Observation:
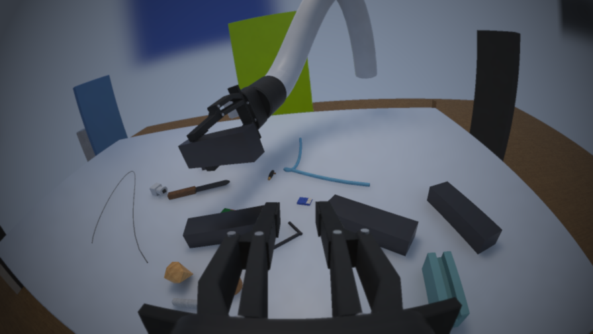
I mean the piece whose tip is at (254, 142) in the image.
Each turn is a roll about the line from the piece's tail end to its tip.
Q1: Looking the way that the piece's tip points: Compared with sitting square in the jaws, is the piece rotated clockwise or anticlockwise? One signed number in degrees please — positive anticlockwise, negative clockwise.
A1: 6

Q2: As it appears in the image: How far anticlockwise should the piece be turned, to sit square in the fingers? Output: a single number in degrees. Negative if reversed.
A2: 6

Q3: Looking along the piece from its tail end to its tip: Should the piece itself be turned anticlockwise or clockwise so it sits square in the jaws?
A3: clockwise
